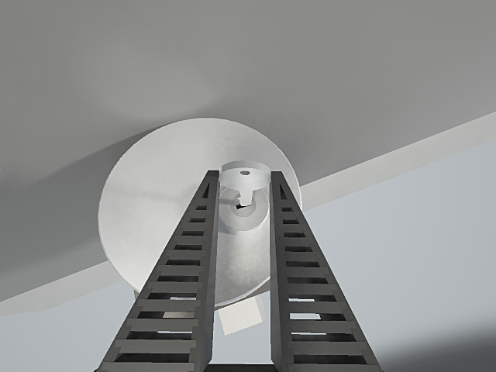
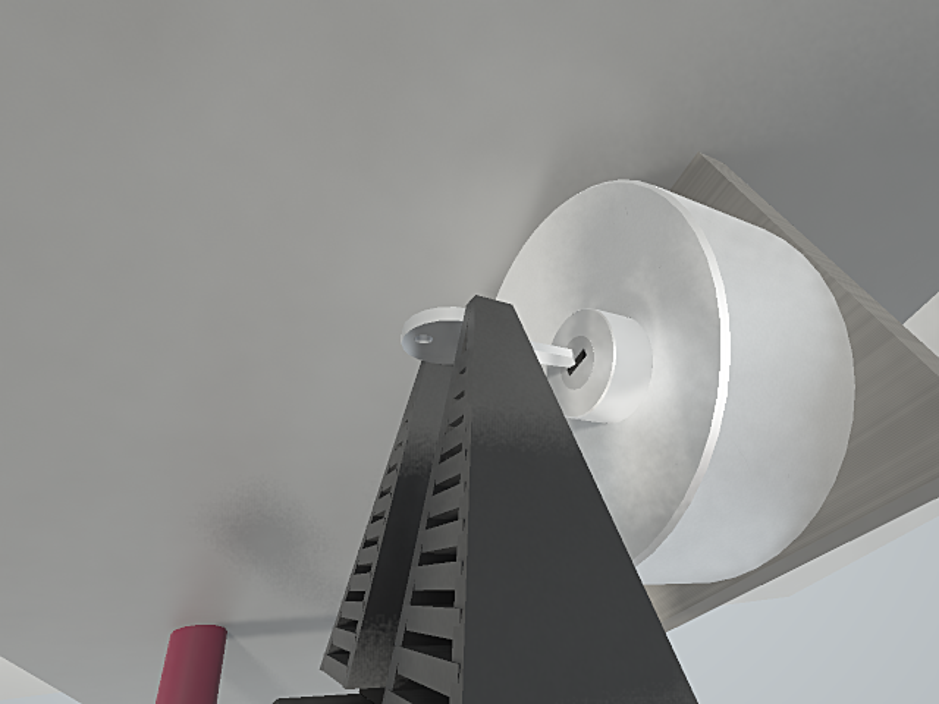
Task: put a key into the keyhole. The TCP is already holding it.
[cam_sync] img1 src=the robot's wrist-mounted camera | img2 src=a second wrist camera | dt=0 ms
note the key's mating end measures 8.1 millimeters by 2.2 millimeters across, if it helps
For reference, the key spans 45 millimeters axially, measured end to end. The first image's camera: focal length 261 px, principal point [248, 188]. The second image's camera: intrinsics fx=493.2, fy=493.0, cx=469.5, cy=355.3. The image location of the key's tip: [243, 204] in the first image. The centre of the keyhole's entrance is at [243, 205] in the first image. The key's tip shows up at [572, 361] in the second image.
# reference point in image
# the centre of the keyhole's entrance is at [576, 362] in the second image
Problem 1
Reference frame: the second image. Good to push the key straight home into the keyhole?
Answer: No. Turn the key 20 degrees counterclockwise, as seen from its rear end. Then push it straight in.
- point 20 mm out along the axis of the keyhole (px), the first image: [244, 190]
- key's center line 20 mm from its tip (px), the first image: [244, 189]
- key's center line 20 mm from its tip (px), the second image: [503, 348]
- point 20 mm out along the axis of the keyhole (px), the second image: [508, 349]
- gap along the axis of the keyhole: 1 mm
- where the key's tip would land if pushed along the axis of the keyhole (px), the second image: [576, 362]
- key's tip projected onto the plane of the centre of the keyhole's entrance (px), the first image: [243, 205]
